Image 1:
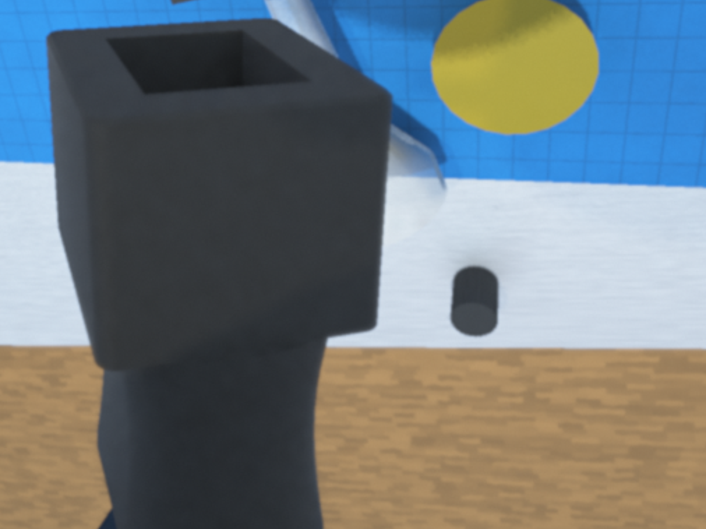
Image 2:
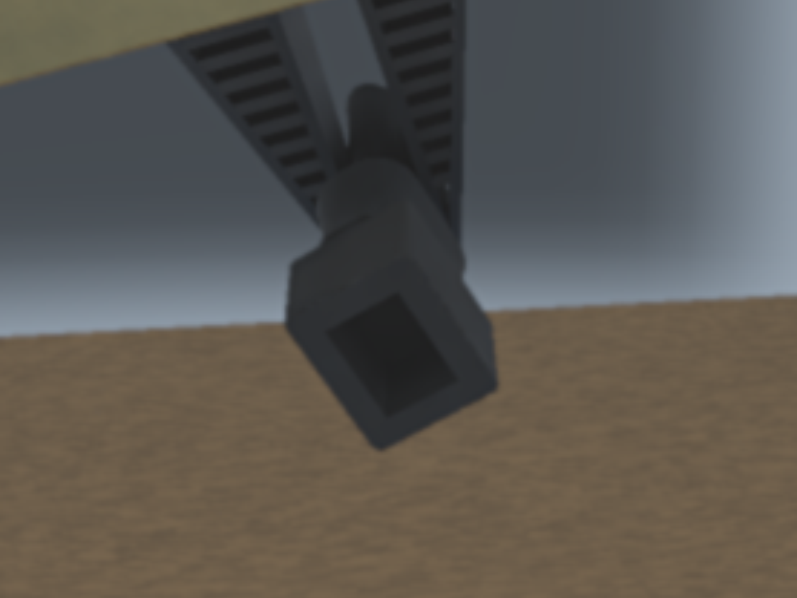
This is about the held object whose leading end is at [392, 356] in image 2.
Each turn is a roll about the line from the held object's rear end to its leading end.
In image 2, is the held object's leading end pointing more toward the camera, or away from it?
toward

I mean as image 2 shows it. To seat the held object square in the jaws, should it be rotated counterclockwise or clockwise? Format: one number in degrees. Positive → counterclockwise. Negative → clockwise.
-15
